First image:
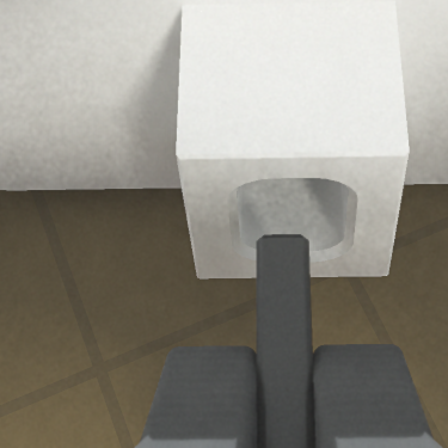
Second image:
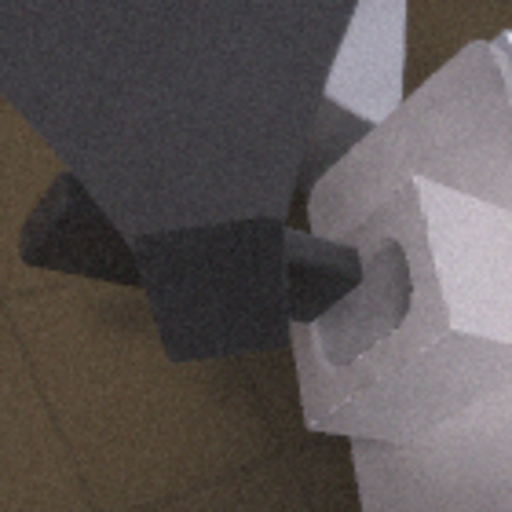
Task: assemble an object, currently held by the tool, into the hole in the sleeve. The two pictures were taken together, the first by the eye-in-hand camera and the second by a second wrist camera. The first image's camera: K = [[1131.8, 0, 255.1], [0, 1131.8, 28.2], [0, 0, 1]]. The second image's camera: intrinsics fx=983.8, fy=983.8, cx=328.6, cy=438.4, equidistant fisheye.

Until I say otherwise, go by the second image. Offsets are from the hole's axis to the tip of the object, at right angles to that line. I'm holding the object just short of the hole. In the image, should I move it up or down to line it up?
down
